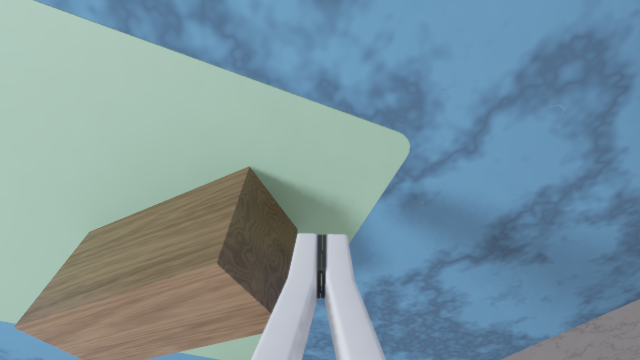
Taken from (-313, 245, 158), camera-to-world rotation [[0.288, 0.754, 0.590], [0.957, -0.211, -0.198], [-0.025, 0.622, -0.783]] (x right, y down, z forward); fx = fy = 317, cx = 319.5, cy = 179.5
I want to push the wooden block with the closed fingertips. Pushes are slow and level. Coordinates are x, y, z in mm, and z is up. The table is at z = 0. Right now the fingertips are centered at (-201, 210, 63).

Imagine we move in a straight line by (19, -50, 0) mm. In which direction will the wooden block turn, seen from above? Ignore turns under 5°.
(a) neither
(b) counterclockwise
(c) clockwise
a

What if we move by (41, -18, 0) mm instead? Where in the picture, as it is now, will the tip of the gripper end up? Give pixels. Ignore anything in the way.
(311, 301)

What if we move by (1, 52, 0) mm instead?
(436, 230)
